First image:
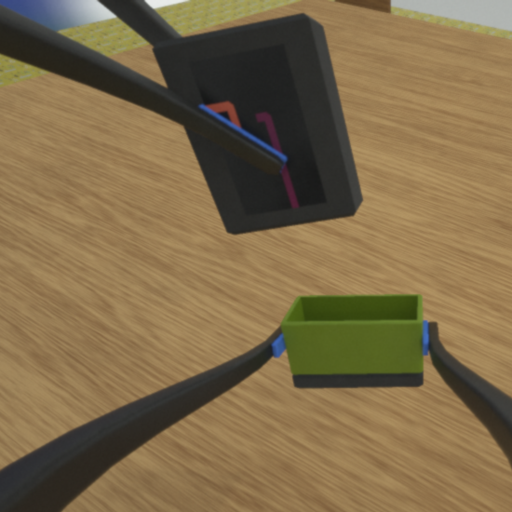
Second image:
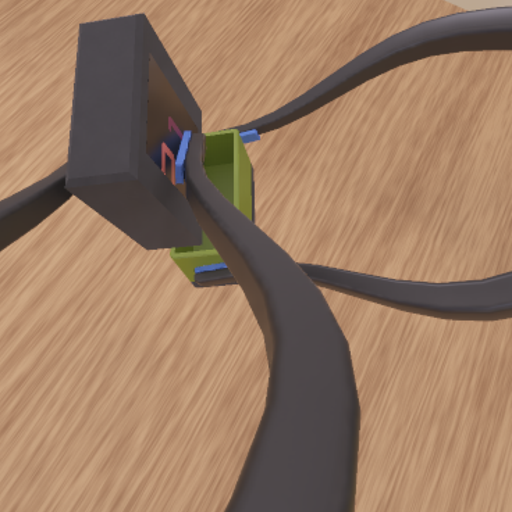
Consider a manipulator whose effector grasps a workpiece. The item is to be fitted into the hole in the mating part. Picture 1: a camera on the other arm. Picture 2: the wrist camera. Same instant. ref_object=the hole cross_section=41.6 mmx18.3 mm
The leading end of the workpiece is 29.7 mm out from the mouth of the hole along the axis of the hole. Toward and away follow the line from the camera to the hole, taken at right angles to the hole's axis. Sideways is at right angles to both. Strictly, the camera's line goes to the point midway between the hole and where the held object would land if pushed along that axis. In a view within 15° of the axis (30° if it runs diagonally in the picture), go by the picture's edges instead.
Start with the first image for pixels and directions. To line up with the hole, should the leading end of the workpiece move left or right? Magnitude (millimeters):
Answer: Right, 14 mm

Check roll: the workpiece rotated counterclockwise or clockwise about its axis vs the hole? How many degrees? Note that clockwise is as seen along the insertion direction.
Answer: Clockwise, 1°

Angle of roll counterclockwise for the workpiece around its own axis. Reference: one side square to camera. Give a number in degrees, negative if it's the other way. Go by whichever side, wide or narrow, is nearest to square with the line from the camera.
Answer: -19
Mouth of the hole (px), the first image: [355, 307]
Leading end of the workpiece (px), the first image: [299, 220]
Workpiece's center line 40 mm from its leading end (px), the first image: [249, 61]
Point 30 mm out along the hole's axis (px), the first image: [345, 217]
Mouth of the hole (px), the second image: [205, 190]
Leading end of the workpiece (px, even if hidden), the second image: [177, 179]
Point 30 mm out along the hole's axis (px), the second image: [176, 136]
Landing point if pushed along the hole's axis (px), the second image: [207, 228]
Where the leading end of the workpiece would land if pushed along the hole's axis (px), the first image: [313, 309]

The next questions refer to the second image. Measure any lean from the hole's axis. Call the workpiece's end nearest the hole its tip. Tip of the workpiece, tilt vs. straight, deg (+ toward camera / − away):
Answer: -8°

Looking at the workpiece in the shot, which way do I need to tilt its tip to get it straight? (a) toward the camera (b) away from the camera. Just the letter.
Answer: a
